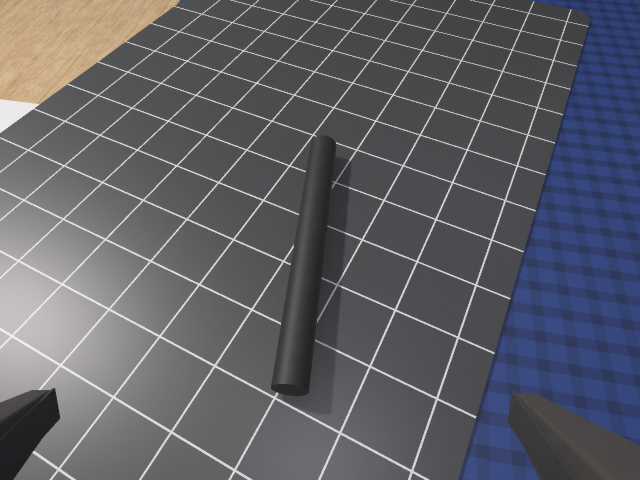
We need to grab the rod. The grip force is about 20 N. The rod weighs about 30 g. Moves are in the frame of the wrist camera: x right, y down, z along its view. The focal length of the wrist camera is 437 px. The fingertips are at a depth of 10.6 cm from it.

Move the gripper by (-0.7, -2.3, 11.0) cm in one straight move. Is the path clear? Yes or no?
Yes

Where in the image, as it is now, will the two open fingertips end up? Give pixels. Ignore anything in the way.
(176, 273) and (399, 274)

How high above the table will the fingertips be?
1.4 cm
